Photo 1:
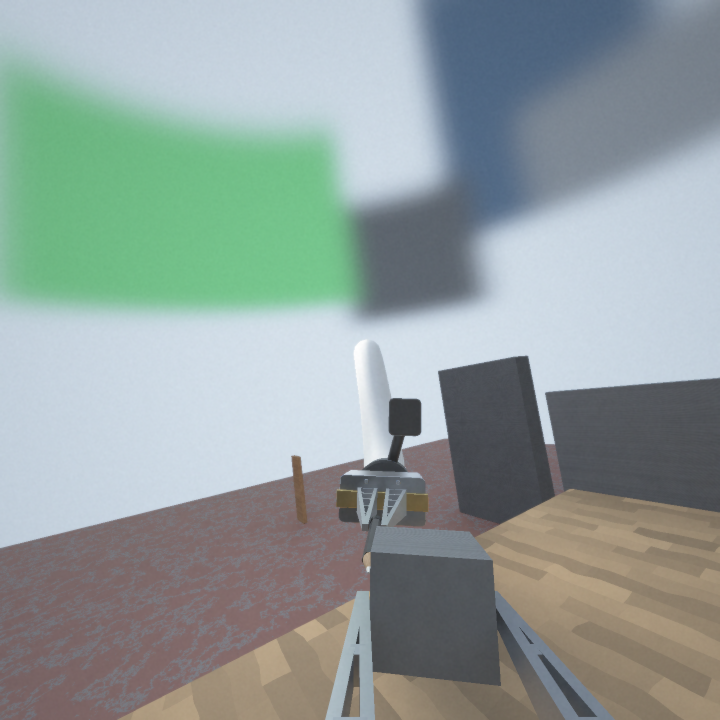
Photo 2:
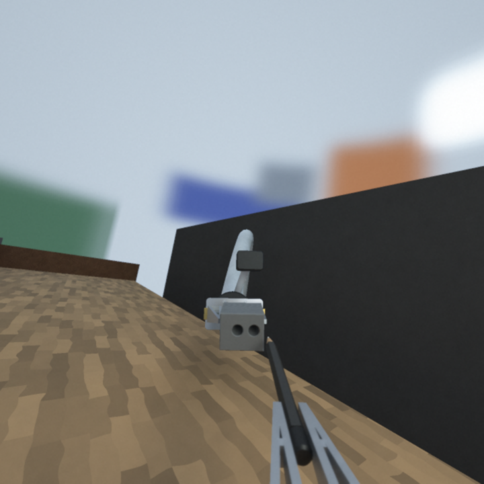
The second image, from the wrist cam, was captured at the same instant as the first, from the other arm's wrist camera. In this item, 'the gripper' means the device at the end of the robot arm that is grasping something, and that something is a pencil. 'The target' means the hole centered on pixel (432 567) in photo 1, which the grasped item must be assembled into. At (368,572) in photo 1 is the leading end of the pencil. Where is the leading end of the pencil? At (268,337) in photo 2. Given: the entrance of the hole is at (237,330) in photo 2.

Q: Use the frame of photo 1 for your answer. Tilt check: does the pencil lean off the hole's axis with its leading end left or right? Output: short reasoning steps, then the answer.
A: Leading end at (368,572)
50 mm back along its center line: (373,542)
If it were straight, that would be at (375,540)
The difference has a component of 2.2 px left
At about 1.65 px/mm, that's 2.2 / 1.65 = 1.3 mm
Its back end leans asin(1.3 / 50) = 1° that way, so its leading end points right
Answer: Right

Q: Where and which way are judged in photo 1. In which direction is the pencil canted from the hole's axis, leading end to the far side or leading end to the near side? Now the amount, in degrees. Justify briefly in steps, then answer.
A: Leading end at (368,572)
50 mm back along its center line: (373,542)
If it were straight, that would be at (375,540)
The difference has a component of 1.8 px to the far side
At about 1.83 px/mm, that's 1.8 / 1.83 = 1.0 mm
Its back end leans asin(1.0 / 50) = 1° that way, so its leading end points to the near side
Answer: 1 degree to the near side

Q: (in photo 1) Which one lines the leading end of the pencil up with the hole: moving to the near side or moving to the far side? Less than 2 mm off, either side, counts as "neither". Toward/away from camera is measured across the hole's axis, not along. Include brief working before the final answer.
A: Photo 1: leading end at (368,572), hole at (432,567)
Photo 2: leading end at (268,337), hole at (237,330)
Let g be the gap along the axis, d the offset away from photo 1's camera, and s the offset to the right in photo 1
s ≈ -28.5 mm
In photo 1 it looks 4.0 mm out along the axis: 0.32 g - 0.92 d - 0.24 s = 4.0
In photo 2 it looks 3.2 mm out along the axis: 0.37 g + 0.93 d + 0.05 s = 3.2
Solving: g = 2.5 mm, d = 4.0 mm
Answer: Near side

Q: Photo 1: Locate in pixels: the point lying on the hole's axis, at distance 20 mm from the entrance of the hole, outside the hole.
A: (427,553)

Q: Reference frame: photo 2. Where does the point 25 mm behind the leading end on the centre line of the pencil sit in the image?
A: (272,351)

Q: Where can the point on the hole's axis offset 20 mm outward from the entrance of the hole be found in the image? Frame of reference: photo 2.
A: (236,339)

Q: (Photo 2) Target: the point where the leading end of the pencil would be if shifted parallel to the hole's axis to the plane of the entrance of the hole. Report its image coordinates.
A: (267,336)

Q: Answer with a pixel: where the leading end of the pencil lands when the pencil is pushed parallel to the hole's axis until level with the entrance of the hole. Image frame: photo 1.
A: (368,574)
